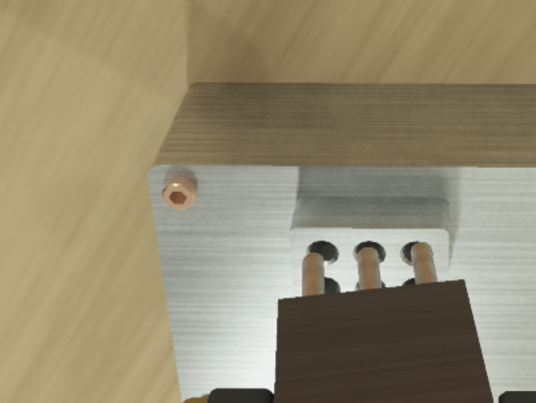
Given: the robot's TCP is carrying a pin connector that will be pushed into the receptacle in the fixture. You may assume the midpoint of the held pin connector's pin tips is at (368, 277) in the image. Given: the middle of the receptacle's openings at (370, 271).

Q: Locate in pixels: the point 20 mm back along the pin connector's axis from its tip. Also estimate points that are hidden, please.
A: (379, 393)
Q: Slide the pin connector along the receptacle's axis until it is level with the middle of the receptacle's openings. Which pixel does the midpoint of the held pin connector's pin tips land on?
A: (375, 208)
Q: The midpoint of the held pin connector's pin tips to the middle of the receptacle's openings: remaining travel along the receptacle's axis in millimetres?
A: 14.6 mm
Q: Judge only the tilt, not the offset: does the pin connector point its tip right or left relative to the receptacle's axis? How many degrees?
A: Left, 8°
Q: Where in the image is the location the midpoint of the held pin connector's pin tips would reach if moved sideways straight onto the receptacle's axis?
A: (362, 345)
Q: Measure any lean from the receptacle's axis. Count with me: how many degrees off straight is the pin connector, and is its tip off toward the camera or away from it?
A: 4 degrees, away from the camera.
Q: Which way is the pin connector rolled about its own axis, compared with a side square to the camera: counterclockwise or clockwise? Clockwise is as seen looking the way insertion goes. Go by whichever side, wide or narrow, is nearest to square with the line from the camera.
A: Clockwise
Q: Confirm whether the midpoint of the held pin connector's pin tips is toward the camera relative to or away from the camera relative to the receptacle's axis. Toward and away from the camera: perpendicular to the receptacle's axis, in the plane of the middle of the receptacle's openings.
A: Toward
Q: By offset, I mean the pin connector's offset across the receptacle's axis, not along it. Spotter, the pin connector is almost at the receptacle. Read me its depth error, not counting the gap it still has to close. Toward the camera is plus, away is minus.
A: +13.8 mm
